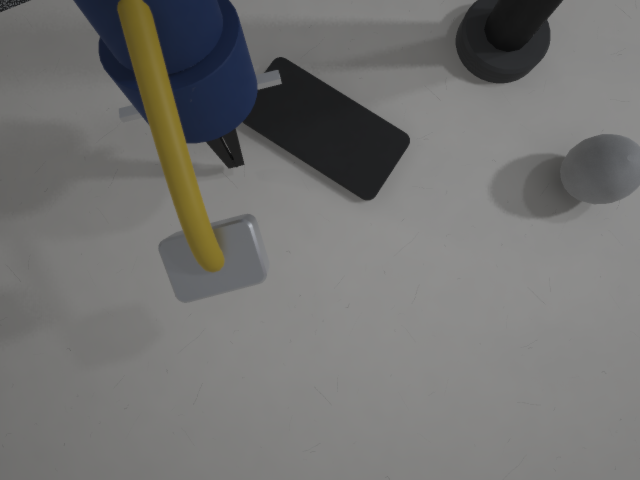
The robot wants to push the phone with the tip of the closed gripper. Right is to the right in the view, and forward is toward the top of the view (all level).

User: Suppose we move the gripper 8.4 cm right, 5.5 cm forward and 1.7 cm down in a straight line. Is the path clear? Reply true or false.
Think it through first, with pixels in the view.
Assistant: Path of the gripper's tip: (236, 164) to (322, 118)
Height above the table: 1.4 cm to -0.3 cm
After 3.7 cm, a finger hits the phone at (275, 140).
Answer: false
